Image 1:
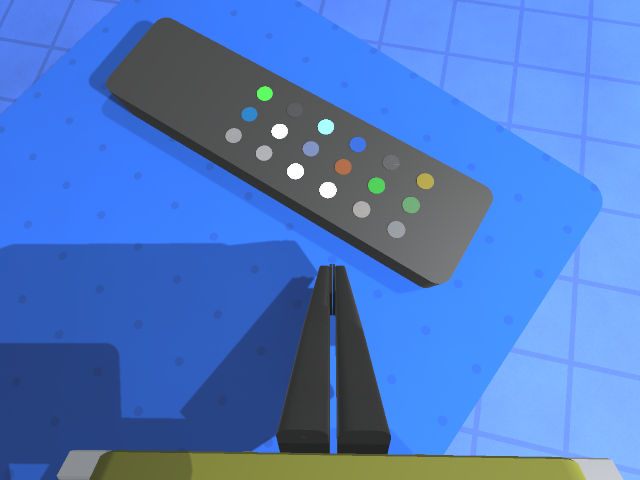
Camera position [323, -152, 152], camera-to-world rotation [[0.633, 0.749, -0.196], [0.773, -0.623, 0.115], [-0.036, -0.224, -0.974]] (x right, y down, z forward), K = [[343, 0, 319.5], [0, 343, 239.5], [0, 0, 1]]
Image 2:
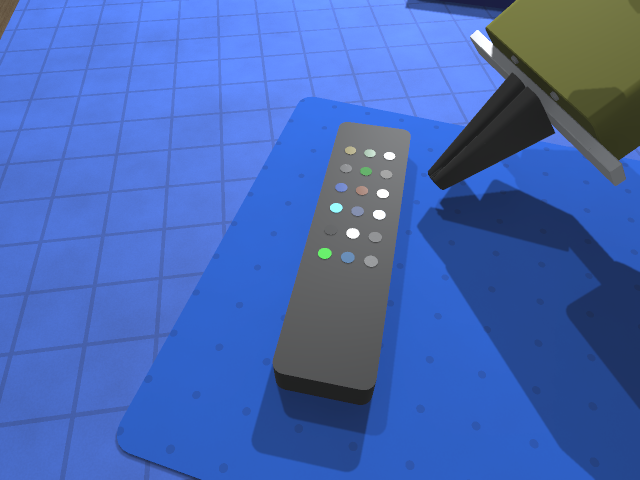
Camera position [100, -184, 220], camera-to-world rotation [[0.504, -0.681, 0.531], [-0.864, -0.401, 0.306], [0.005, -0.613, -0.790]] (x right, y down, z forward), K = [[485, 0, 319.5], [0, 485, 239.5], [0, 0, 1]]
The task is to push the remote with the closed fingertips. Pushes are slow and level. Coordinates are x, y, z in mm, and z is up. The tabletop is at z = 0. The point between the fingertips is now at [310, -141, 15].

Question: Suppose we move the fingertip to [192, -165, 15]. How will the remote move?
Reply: It slides along with almost no turn.

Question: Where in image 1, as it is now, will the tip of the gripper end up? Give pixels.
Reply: [128, 109]
